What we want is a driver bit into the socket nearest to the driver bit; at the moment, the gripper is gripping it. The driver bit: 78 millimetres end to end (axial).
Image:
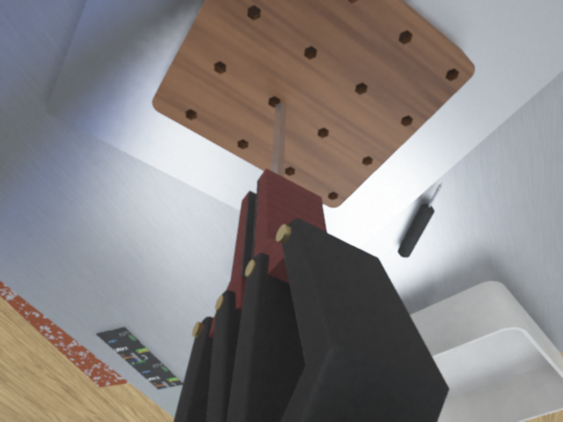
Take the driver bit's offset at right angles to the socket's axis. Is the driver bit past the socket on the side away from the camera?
Yes
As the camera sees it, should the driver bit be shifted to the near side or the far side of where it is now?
the near side
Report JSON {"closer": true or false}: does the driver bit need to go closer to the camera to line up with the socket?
{"closer": true}
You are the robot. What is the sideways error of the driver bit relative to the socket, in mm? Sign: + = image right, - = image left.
+3.2 mm
